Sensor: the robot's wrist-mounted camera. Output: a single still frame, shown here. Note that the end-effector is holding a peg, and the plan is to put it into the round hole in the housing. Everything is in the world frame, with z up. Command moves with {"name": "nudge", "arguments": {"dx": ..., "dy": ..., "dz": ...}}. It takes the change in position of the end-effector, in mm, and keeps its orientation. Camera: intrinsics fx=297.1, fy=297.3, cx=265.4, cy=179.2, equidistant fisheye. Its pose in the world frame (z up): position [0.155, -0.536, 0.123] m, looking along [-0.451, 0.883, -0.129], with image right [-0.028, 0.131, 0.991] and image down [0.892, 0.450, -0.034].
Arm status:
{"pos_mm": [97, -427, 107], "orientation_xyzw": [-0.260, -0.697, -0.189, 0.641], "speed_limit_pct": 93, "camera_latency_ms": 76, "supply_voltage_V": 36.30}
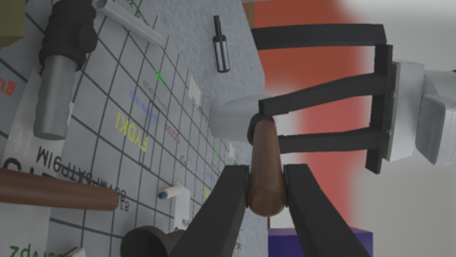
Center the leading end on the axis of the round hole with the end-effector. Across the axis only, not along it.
{"name": "nudge", "arguments": {"dx": 3, "dy": 4, "dz": -3}}
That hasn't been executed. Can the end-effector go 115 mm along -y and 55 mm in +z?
{"name": "nudge", "arguments": {"dx": 0, "dy": -115, "dz": 55}}
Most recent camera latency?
76 ms
